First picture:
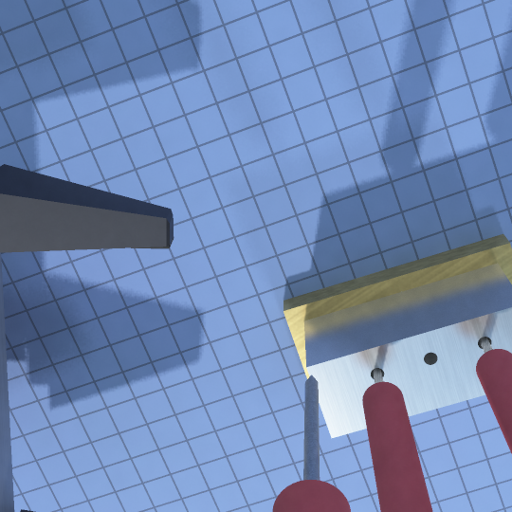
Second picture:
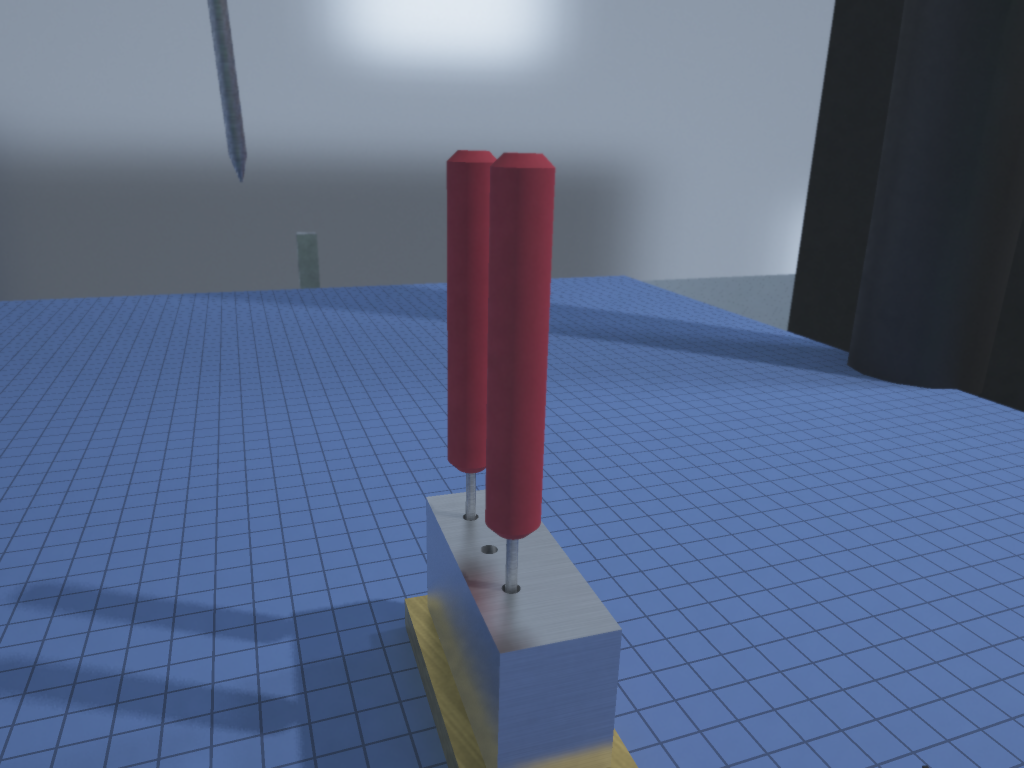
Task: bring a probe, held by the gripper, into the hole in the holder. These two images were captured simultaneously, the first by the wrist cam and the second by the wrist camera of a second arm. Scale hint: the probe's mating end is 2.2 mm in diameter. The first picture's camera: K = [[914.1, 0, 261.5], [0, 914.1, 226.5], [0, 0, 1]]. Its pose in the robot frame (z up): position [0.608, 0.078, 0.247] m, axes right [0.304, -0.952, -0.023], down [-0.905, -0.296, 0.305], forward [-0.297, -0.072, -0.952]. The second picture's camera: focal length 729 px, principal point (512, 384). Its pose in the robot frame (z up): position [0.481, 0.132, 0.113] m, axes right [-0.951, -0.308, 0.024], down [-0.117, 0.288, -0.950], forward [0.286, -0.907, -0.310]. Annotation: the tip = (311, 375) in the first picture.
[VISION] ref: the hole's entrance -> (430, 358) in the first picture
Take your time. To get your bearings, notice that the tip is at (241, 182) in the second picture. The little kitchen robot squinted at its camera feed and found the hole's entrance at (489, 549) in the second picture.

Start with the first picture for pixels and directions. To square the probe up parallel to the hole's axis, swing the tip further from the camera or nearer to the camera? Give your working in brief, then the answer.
Tip at (311, 375)
30 mm back along its center line: (311, 469)
If it were straight, that would be at (317, 477)
The difference has a component of 8.5 px nearer to the camera
At about 6.44 px/mm, that's 8.5 / 6.44 = 1.3 mm
Its rear end leans asin(1.3 / 30) = 2° that way, so its tip points further from the camera
Final answer: Nearer
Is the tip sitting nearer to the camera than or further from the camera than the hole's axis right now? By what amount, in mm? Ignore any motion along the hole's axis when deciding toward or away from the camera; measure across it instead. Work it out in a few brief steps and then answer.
The first picture: tip at (311, 375), hole at (430, 358)
The second picture: tip at (241, 182), hole at (489, 549)
Let g be the gap along the axis, d the offset away from the first picture's camera, and s the offset to the right in the first picture
s ≈ -24.0 mm
In the first picture it looks -3.2 mm out along the axis: 0.46 g + 0.88 d + 0.1 s = -3.2
In the second picture it looks 44.8 mm out along the axis: 0.86 g + 0.11 d + 0.5 s = 44.8
Solving: g = 70.9 mm, d = -38.0 mm
Final answer: Nearer, 38.0 mm
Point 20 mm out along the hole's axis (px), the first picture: (443, 397)
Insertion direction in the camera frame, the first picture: [0.02, -0.31, 0.95]
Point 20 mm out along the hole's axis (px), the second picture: (490, 456)
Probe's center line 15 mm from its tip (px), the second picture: (224, 51)
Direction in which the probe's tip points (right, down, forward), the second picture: [0.01, 0.94, 0.34]
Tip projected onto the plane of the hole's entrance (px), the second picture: (283, 654)
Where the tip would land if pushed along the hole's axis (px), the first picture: (303, 240)
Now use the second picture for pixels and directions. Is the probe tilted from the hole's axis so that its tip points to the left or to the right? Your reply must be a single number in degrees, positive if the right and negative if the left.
2
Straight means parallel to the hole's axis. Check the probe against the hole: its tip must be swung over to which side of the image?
Left
